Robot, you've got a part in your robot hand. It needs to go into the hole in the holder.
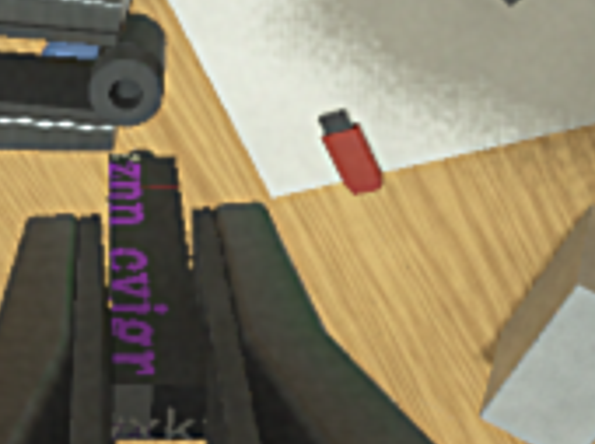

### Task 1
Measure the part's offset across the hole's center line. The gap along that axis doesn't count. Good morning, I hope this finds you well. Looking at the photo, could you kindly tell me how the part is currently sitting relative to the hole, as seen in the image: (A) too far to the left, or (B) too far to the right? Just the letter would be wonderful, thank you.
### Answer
B

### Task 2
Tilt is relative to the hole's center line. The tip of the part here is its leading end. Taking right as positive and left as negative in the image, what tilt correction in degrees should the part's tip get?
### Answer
5°

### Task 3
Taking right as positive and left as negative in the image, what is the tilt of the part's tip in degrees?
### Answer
-5°

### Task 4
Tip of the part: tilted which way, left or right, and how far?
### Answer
5° to the left
